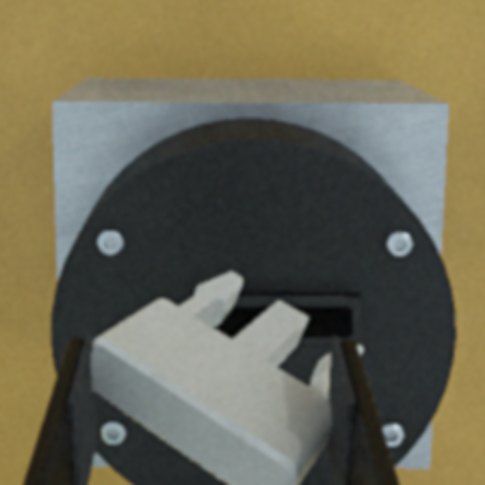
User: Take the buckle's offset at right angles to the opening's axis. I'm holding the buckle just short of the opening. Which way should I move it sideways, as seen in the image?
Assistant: Left.
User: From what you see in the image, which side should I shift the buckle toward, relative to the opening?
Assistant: The left
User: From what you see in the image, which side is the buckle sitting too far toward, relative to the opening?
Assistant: The right
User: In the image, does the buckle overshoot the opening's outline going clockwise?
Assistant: Yes.
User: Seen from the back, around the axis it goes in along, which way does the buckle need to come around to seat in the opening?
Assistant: Counterclockwise
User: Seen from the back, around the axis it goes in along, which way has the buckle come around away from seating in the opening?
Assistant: Clockwise
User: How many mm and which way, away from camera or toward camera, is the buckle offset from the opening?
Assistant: 10 mm toward the camera.
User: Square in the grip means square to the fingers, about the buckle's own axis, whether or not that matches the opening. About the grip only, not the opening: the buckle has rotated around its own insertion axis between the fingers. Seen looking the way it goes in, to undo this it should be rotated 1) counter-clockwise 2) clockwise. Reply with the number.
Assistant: 1
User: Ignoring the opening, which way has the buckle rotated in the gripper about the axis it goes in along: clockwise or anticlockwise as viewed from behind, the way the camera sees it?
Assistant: clockwise
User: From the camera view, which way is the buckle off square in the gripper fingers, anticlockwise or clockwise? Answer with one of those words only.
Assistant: clockwise
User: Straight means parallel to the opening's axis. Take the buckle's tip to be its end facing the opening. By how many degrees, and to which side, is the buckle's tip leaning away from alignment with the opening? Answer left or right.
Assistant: 26 degrees, right
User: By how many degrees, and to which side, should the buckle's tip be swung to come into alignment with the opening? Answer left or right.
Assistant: 26 degrees, left
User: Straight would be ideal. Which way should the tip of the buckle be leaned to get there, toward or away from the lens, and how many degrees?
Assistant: Toward the lens, 7°
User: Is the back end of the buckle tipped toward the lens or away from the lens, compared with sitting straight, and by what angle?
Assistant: Toward the lens, 7°
